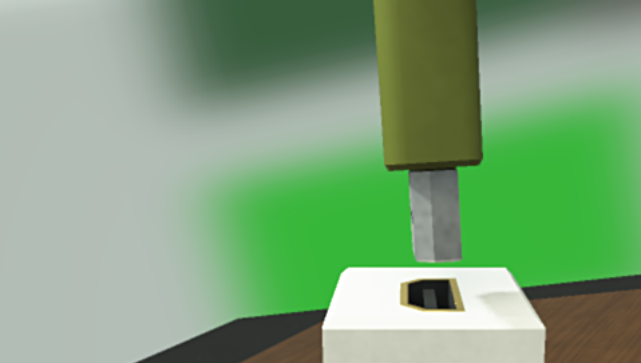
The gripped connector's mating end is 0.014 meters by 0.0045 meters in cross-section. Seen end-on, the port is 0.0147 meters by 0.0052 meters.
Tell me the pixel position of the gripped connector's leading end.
(435, 254)

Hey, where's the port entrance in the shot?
(430, 293)

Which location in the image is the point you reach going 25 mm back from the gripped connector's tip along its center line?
(421, 4)

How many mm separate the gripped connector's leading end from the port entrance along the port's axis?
5.6 mm

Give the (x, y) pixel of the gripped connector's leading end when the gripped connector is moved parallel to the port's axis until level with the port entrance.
(434, 306)

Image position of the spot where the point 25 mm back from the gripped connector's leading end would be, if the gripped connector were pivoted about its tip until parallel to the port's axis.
(438, 1)

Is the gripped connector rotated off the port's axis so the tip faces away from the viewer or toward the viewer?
toward

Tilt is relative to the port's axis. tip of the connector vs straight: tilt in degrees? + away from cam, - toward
-4°

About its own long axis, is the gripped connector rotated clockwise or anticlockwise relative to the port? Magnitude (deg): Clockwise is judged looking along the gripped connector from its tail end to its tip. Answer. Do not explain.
anticlockwise, 1°

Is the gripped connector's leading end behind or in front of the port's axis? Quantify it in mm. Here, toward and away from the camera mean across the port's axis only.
in front, 5.8 mm

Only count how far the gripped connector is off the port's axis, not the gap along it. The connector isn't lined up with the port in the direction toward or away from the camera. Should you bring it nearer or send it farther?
Farther

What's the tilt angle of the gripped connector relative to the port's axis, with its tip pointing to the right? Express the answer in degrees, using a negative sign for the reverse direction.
4

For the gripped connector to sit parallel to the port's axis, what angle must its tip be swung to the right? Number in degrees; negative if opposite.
-4

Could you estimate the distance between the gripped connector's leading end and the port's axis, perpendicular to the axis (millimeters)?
5.8 mm
